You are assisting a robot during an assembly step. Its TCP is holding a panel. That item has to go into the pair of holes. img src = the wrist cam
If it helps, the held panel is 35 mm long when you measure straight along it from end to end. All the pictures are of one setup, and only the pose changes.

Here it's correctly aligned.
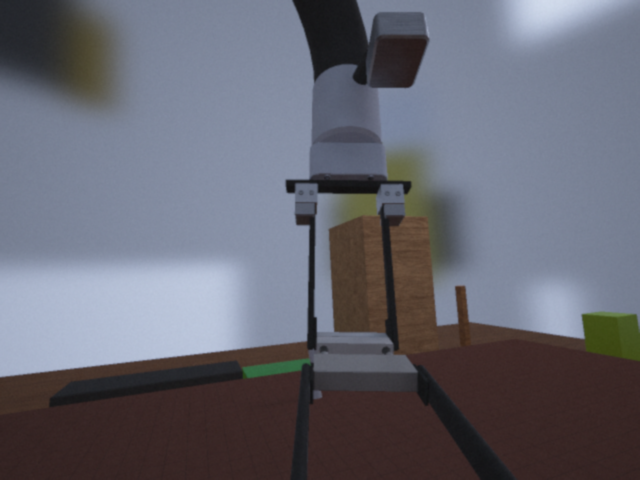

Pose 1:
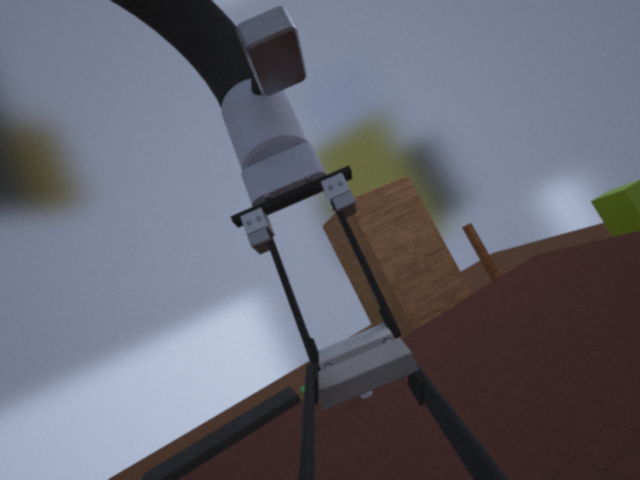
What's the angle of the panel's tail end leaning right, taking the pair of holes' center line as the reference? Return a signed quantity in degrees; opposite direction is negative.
0

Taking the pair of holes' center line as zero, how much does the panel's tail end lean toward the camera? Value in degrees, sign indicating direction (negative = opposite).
0

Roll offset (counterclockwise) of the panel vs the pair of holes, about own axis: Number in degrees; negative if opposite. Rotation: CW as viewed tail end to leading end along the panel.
0
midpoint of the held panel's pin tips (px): (358, 355)
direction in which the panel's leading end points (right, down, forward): [0.01, -0.02, 1.00]

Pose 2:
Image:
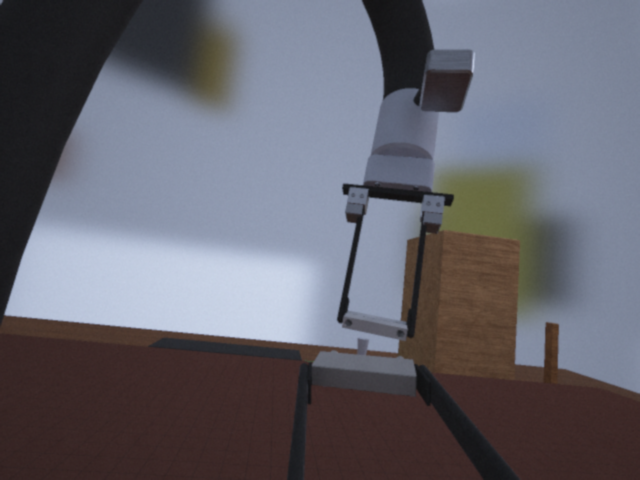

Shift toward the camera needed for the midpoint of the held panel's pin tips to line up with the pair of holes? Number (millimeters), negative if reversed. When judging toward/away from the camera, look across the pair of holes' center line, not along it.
4.3

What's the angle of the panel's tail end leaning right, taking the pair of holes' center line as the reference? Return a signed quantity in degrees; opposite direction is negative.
1

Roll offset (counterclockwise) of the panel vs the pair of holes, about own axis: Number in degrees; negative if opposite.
7
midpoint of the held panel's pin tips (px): (366, 357)
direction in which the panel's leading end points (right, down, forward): [0.22, 0.01, 0.97]
